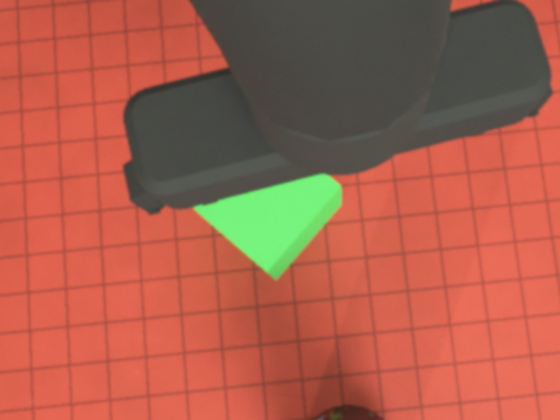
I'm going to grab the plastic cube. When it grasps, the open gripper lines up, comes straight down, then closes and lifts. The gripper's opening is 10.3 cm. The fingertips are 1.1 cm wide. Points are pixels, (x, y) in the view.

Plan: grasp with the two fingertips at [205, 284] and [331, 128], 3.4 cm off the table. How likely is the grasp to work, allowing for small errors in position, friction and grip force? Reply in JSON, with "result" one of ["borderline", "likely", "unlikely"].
{"result": "likely"}
